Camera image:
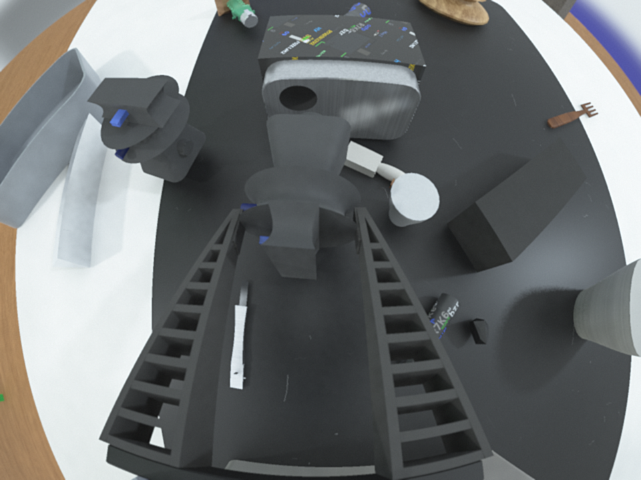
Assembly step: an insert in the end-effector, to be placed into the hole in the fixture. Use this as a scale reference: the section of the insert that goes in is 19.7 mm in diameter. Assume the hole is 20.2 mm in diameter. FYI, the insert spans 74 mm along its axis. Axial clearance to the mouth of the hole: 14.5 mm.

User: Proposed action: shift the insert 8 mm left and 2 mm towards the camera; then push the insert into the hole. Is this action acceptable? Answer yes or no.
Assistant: No. Swing the insert's back end 4° right and 3° away from the camera, pivoting on its tip. Then make that move, and guide it straight in.
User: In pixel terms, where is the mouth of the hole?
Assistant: x=298, y=98
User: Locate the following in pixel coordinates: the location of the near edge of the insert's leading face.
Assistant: x=312, y=112
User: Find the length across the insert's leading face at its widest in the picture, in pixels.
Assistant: 32 px
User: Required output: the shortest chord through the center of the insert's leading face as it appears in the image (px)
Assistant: 21 px
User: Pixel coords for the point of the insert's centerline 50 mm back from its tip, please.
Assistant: x=300, y=211
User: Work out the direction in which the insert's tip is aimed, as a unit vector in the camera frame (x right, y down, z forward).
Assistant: [0.08, -0.95, 0.31]
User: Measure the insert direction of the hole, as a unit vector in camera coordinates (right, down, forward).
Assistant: [0.02, -0.97, 0.25]
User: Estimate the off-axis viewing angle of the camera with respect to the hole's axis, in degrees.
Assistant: 46°
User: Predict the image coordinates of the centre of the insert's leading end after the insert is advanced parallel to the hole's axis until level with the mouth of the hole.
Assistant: x=312, y=102
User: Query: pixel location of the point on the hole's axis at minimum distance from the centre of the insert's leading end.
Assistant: x=296, y=119
